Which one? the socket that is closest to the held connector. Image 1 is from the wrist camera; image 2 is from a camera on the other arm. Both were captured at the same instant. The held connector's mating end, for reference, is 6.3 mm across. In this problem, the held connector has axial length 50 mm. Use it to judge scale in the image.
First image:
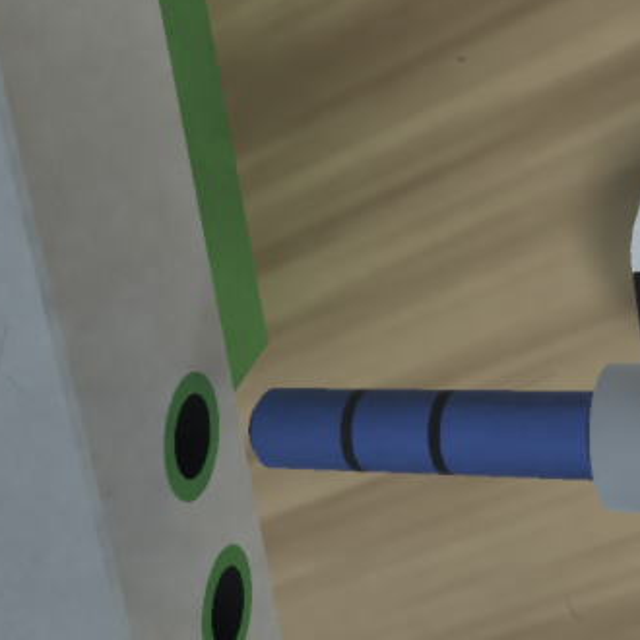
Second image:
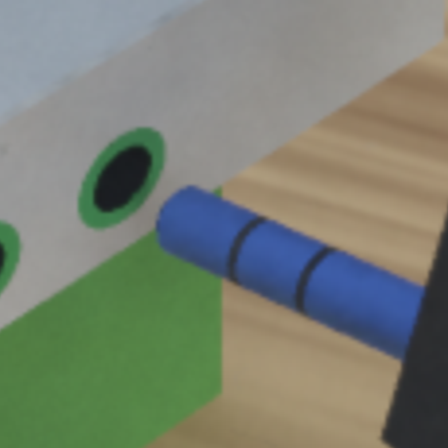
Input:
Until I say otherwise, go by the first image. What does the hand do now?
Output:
Swing the held connector's tail end 11° farther from the camera, pivoting on its leading end. Move the held connector 0.8 mm down in the image. Then guide it straight in.
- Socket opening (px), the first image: (192, 436)
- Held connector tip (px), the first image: (263, 427)
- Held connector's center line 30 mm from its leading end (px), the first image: (613, 436)
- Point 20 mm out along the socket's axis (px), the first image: (426, 440)
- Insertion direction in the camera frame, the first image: [-0.97, 0.04, 0.24]
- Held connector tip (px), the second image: (173, 216)
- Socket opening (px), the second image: (122, 178)
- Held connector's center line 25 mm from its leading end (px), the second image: (400, 318)
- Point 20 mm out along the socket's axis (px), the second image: (282, 296)
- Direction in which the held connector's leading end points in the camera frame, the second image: [-0.69, -0.36, 0.63]
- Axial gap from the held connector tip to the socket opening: 6.1 mm
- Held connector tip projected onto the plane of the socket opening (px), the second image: (126, 181)
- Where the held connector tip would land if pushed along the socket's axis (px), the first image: (194, 426)
